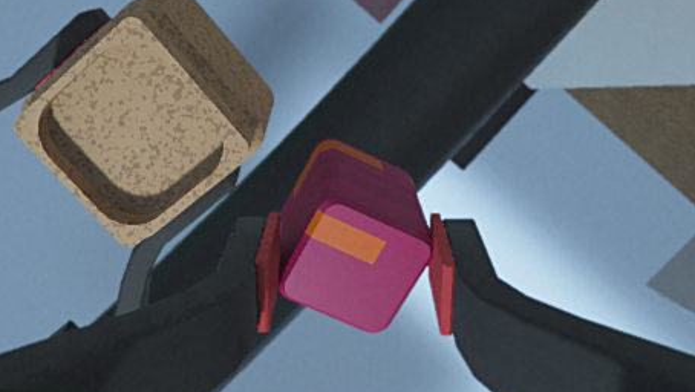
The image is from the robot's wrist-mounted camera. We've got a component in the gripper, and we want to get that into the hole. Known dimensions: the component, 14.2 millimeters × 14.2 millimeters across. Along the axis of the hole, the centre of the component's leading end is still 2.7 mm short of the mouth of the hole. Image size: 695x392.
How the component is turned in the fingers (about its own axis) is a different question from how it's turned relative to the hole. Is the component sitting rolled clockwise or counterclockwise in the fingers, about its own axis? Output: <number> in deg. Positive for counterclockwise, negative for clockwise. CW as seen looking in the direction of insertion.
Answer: -28

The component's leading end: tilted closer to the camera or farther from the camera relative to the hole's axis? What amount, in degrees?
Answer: closer, 2°

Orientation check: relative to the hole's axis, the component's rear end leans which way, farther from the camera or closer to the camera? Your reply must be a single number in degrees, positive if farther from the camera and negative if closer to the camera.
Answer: 2

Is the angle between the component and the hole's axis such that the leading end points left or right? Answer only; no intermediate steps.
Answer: left

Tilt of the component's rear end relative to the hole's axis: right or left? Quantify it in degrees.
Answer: right, 4°

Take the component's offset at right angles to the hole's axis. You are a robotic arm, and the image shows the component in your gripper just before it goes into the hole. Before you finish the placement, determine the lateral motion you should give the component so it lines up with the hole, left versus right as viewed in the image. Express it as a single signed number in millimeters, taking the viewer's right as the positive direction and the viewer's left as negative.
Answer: -30 mm

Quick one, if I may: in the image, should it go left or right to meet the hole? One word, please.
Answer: left

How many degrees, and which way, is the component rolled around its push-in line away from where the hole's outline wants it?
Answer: 24° counterclockwise.

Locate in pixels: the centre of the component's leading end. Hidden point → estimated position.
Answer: [345, 197]

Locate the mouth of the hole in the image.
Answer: [130, 138]

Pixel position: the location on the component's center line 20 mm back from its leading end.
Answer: [356, 270]

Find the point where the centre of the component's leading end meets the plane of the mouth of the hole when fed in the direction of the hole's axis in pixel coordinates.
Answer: [345, 191]

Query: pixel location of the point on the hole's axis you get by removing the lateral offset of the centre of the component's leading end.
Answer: [125, 143]
